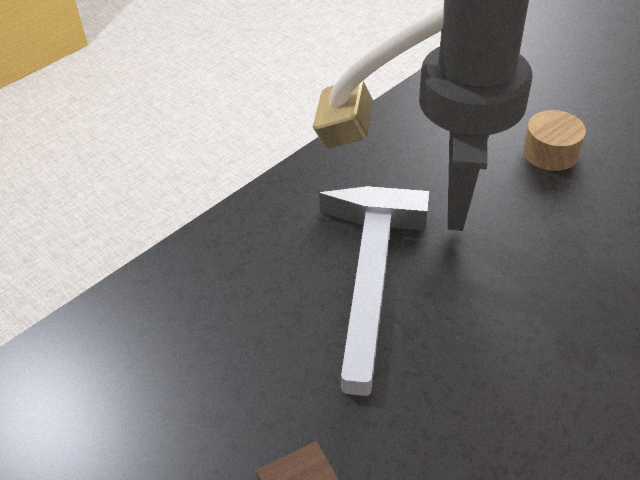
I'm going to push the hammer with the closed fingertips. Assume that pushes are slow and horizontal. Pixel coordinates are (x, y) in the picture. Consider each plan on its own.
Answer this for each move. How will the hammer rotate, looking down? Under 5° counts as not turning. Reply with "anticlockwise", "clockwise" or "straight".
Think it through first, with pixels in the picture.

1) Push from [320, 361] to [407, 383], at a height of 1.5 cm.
Center of mass: [382, 216]
Looking along the push, its line passes 15.9 cm right of the center of mass.
Pushing on the right turns it counterclockwise.
Answer: anticlockwise

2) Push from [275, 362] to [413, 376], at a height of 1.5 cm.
Center of mass: [382, 216]
Looking along the push, its line passes 16.0 cm right of the center of mass.
Pushing on the right turns it counterclockwise.
Answer: anticlockwise

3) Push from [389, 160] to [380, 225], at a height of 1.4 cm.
Center of mass: [382, 216]
The line of the push goes through the center of mass.
That leaves almost no lever to turn it.
Answer: straight

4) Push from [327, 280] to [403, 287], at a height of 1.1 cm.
Center of mass: [382, 216]
Looking along the push, its line passes 7.6 cm right of the center of mass.
Pushing on the right turns it counterclockwise.
Answer: anticlockwise

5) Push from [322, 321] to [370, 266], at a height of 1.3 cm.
Center of mass: [382, 216]
Looking along the push, its line passes 2.4 cm right of the center of mass.
Pushing on the right turns it counterclockwise.
Answer: anticlockwise
